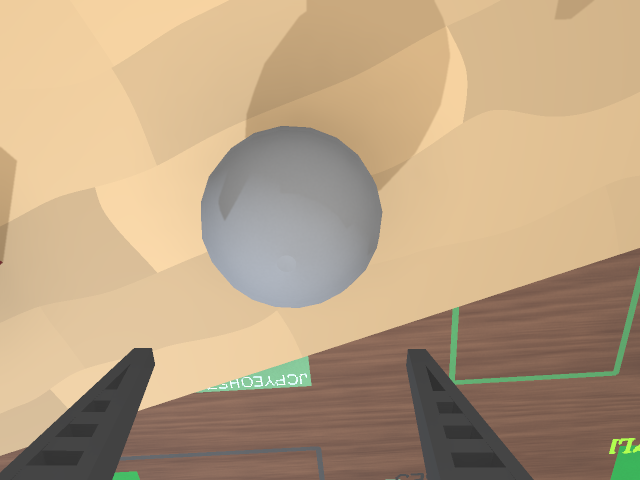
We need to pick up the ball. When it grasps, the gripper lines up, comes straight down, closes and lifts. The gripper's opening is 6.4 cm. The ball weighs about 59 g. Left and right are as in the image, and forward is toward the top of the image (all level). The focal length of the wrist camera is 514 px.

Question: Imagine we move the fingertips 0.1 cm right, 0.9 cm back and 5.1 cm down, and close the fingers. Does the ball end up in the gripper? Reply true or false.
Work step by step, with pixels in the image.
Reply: Open fingertips: (201, 278) and (385, 279)
Their height above the table: 2.6 cm
Way in: clear.
The fingers overlap it by 2.0 cm from their tips.
They only catch its edge, so the first finger pushes it aside.
Answer: false

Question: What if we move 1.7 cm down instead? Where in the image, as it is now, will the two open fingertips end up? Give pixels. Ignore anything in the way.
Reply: (171, 315) and (398, 316)

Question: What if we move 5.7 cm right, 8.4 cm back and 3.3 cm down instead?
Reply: (358, 467) and (524, 468)

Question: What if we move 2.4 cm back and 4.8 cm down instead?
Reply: (202, 317) and (381, 318)

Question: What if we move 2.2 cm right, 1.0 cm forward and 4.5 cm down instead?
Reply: (258, 237) and (459, 238)

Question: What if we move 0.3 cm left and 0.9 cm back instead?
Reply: (146, 382) and (391, 383)

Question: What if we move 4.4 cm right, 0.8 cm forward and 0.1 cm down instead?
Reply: (328, 328) and (587, 329)

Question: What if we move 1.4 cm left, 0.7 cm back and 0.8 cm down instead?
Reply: (114, 355) and (348, 356)
